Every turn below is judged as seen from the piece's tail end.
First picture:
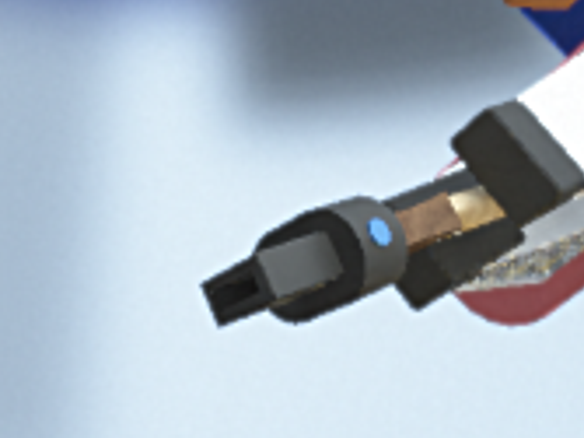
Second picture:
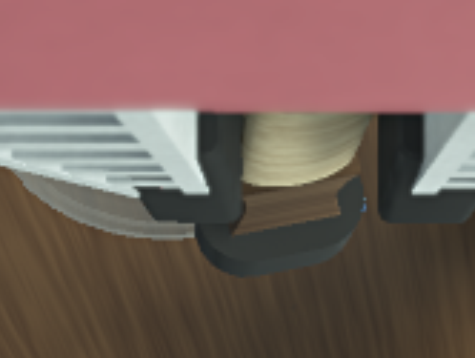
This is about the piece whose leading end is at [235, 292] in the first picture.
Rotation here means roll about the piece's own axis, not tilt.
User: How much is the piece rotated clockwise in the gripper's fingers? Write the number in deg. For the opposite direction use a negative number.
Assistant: -13
